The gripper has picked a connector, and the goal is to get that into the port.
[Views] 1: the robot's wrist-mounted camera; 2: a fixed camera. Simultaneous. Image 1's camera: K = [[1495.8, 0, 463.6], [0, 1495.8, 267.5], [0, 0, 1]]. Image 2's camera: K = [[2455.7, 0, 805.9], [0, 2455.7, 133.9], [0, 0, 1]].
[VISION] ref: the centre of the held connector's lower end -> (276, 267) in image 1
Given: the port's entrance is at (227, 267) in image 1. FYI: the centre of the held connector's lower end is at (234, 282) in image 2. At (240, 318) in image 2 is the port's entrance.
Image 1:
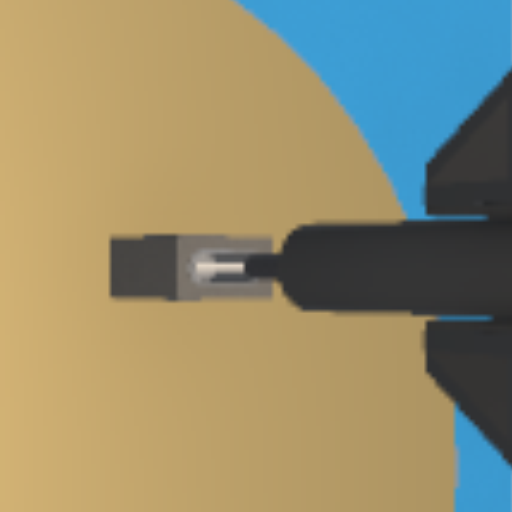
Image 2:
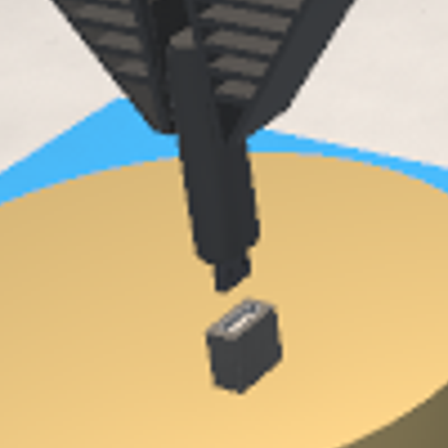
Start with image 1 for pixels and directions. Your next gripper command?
It's lined up and straight, so slide it straight in.
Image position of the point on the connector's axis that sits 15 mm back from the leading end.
(386, 267)
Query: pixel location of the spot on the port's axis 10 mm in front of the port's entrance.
(294, 267)
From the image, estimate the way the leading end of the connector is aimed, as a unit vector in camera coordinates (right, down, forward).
[-0.74, 0.00, 0.67]
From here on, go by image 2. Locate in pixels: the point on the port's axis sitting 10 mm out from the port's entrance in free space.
(232, 268)
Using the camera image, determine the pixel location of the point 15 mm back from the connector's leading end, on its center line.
(222, 205)
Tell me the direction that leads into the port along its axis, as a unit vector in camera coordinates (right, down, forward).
[0.03, 0.88, 0.47]
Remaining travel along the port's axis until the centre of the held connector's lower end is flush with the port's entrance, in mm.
7.2 mm
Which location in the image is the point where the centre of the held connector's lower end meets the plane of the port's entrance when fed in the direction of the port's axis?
(239, 318)
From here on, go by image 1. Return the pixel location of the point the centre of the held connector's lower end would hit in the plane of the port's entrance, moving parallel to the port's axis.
(227, 267)
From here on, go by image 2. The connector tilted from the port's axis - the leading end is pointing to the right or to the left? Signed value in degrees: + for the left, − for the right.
0.1
